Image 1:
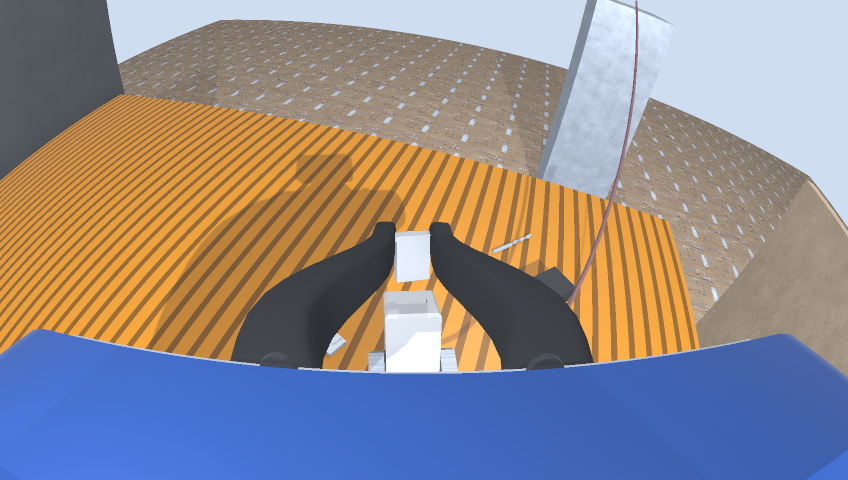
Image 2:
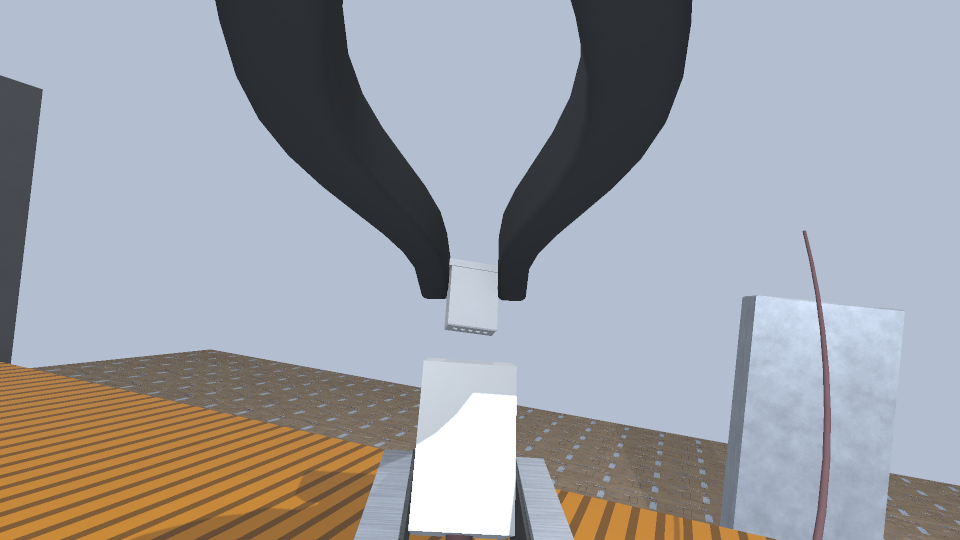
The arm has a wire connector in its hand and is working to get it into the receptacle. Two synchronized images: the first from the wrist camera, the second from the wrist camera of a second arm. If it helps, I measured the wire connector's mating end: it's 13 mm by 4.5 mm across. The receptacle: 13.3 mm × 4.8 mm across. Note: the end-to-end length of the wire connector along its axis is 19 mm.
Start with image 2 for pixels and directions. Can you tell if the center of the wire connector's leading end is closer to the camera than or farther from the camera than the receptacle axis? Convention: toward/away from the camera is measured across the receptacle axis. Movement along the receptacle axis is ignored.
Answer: Closer

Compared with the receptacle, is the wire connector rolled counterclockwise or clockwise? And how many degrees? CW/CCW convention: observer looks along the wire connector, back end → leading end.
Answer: 11° counterclockwise

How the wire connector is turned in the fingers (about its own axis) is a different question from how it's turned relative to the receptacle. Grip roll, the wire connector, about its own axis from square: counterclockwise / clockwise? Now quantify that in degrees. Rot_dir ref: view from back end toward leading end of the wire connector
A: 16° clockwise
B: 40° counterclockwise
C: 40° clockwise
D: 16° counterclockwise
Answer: D
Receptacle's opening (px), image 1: [410, 301]
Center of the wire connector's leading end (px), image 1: [411, 279]
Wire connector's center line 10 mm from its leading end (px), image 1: [412, 255]
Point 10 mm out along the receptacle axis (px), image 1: [411, 278]
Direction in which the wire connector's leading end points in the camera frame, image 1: [-0.03, 0.95, 0.32]
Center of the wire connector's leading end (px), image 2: [470, 330]
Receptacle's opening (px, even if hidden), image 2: [467, 373]
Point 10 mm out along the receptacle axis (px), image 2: [469, 336]
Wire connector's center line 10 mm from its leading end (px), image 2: [472, 295]
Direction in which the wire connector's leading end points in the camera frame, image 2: [-0.04, 0.90, -0.44]
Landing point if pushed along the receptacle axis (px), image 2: [468, 370]
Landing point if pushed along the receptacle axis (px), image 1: [411, 303]

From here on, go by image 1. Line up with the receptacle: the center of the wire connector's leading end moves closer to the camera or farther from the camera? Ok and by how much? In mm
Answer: 2.5 mm farther

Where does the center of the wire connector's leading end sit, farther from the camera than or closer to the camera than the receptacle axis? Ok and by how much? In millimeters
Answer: 2.5 mm closer
